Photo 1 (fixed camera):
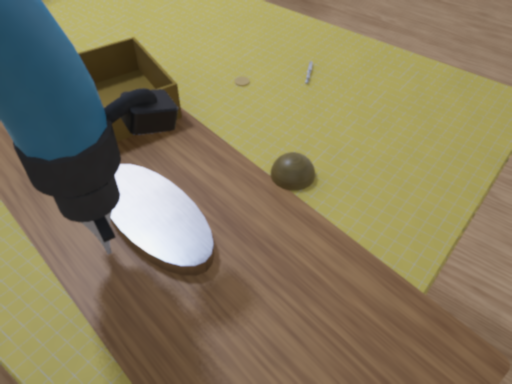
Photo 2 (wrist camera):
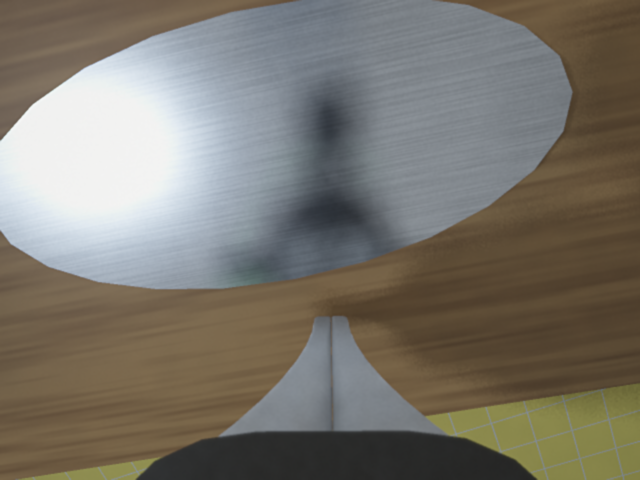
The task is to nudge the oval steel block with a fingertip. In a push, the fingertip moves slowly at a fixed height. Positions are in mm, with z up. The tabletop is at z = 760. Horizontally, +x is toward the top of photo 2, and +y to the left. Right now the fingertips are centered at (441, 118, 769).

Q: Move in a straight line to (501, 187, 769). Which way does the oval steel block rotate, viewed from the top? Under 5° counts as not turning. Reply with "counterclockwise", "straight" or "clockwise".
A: clockwise
